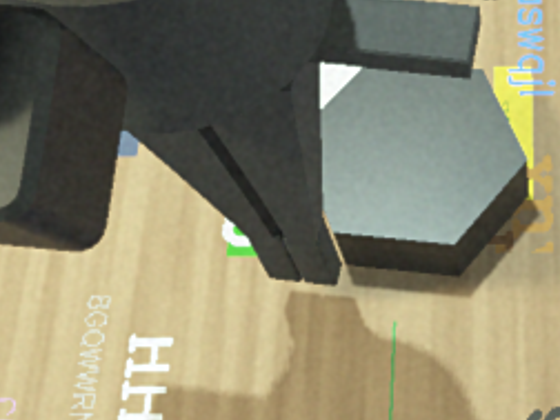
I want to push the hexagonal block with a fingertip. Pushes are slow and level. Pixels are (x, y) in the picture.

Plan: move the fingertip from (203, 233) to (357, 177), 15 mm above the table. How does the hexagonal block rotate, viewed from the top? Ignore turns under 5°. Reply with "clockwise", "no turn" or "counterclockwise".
no turn
